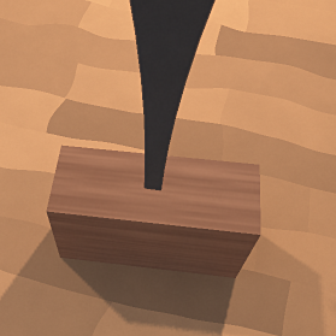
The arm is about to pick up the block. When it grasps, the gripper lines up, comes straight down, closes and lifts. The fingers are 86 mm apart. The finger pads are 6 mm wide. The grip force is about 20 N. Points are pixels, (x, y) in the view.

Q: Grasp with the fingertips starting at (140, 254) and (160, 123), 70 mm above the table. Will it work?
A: No
